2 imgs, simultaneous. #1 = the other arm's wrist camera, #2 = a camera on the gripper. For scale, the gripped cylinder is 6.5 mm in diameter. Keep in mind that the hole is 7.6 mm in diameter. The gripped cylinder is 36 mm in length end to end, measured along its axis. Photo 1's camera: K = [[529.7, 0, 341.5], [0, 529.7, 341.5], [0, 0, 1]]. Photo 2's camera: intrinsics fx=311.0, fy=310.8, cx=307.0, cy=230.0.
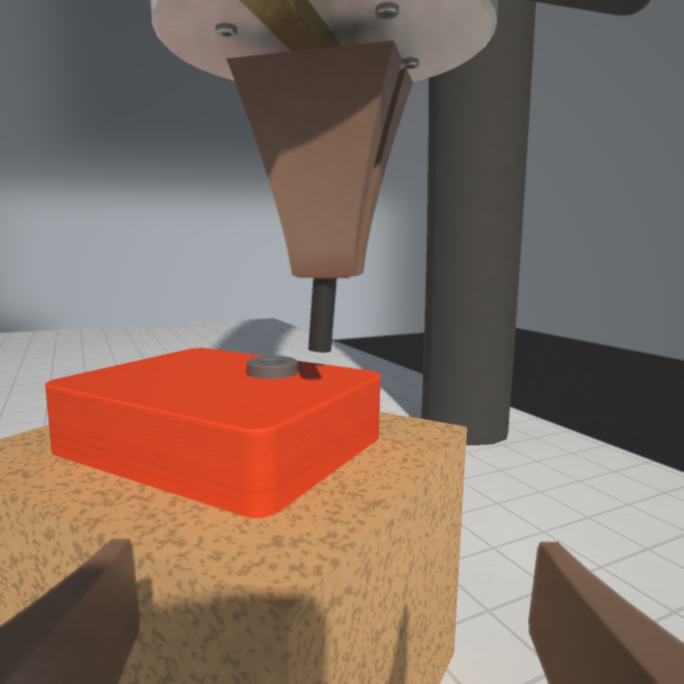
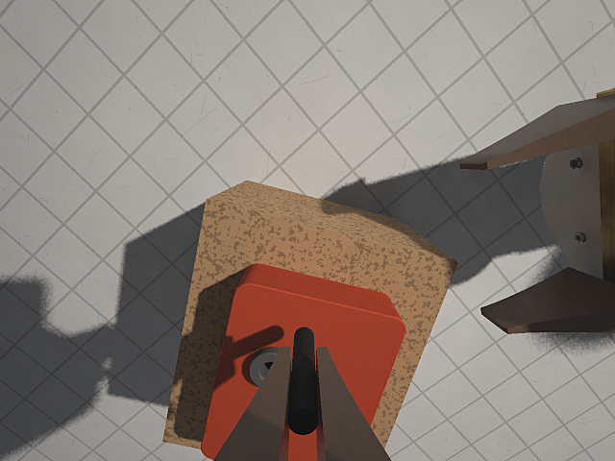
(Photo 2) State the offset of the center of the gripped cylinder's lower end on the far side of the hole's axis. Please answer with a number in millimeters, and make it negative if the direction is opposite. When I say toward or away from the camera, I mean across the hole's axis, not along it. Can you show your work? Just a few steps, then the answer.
Photo 2: tip at (304, 336), hole at (270, 372)
Photo 1: tip at (319, 350), hole at (272, 360)
Let g be the gap along the axis, d the offset away from photo 2's camera, and s the offset to the right in photo 2
s ≈ 10.3 mm
In photo 2 it looks -11.9 mm out along the axis: 0.63 g + 0.78 d - 0.05 s = -11.9
In photo 1 it looks 2.7 mm out along the axis: 0.98 g + 0.1 d - 0.19 s = 2.7
Solving: g = 6.8 mm, d = -20.1 mm
Answer: -20.1

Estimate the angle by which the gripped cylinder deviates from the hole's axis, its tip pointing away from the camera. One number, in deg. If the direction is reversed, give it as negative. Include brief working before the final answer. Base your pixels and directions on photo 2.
If it were straight, the gripped cylinder would be seen about 33° from end-on
It's seen about 29° from end-on
Its back end leans 33 - 29 = 4° toward the camera, so its tip points away from the camera
Answer: 4
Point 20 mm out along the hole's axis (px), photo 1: (271, 296)
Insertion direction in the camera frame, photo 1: [-0.01, 0.98, 0.18]
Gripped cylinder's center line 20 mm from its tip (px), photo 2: (303, 374)
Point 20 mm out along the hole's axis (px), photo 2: (262, 417)
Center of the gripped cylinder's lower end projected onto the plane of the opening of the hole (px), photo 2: (304, 324)
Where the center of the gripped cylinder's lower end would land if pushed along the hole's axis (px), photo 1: (319, 374)

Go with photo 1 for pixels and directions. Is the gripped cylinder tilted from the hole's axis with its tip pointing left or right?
Left

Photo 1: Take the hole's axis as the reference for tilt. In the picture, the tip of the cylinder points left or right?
left
